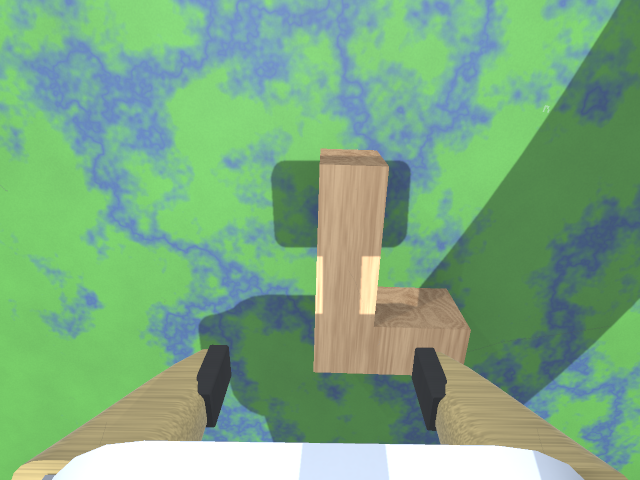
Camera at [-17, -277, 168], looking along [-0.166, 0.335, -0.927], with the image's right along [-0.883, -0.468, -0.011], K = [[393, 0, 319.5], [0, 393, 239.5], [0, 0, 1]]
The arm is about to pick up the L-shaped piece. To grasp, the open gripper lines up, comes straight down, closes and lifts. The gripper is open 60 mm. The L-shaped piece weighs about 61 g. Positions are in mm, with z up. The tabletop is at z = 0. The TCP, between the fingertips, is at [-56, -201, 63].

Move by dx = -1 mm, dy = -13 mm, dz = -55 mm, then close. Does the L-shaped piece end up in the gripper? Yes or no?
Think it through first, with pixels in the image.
Open fingertips: [271, 258] and [405, 260]
Their height above the table: 7 mm
Way in: clear.
The fingers overlap it by 27 mm from their tips.
Width at the pads: 23 mm
Once gripped, the pads press on it head-on.
Weight: about 61 g
Center of mass: [366, 283], 11 mm horizontally from the middle of where it's gripped
The pads can hold that.
Answer: Yes
